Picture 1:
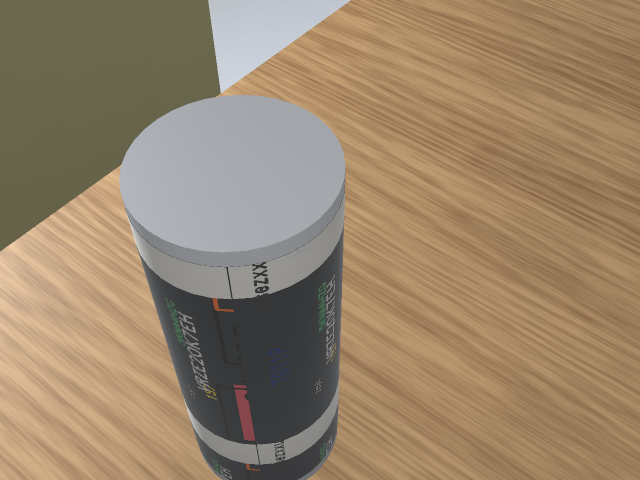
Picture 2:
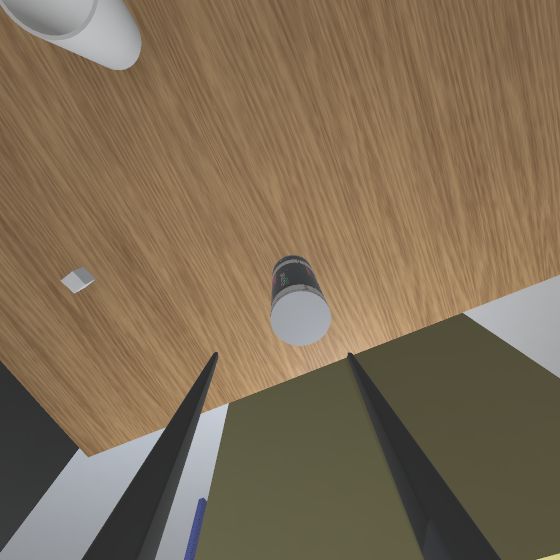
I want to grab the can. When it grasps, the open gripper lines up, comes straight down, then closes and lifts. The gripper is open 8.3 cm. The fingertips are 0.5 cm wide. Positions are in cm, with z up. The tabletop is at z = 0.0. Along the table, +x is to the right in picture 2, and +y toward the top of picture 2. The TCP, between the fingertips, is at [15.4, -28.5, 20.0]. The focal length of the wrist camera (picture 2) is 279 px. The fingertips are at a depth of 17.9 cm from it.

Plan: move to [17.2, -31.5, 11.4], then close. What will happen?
It slips out as the fingers close.
